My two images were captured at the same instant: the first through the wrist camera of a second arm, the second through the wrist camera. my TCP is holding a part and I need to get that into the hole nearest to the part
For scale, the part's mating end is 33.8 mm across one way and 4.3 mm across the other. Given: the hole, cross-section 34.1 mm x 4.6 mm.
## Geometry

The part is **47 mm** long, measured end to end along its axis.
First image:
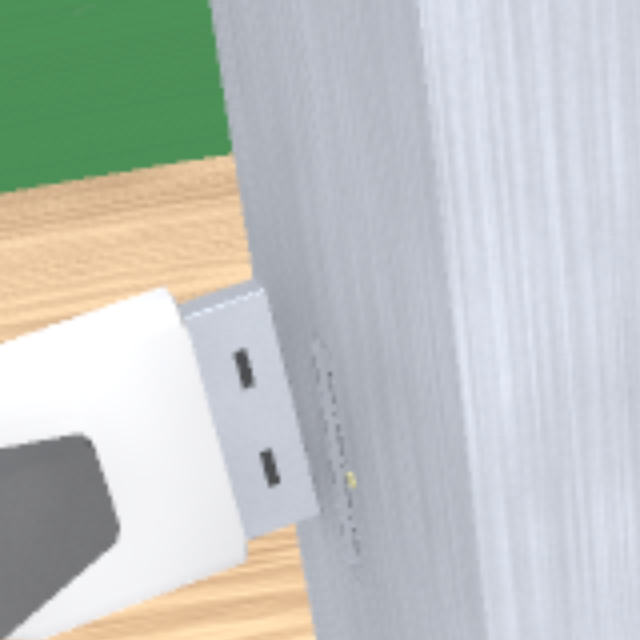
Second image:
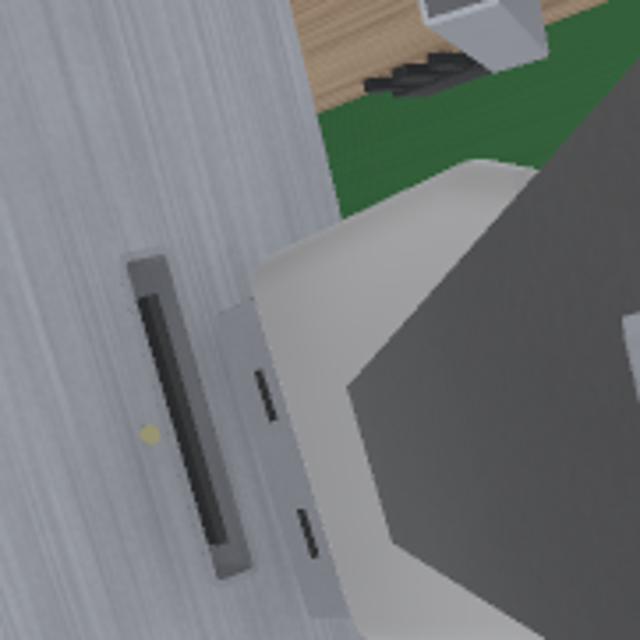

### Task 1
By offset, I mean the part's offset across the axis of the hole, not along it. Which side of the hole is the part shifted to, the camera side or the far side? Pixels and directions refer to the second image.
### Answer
The far side, 8 mm.
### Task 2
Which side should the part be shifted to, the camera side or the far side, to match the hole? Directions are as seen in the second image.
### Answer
The camera side, 8 mm.
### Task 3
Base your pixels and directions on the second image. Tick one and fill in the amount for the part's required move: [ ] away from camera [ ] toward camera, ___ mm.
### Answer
Toward camera, 8 mm
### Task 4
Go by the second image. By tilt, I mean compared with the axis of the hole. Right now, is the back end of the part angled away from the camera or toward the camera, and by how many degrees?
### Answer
Away from the camera, 2 degrees
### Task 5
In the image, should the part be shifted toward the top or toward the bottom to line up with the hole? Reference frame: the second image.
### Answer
Toward the top
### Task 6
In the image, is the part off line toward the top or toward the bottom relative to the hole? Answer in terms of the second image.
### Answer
Toward the bottom
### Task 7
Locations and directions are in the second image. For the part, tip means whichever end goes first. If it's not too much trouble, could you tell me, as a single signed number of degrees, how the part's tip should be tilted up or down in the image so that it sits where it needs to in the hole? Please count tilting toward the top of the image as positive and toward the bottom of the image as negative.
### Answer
+4°
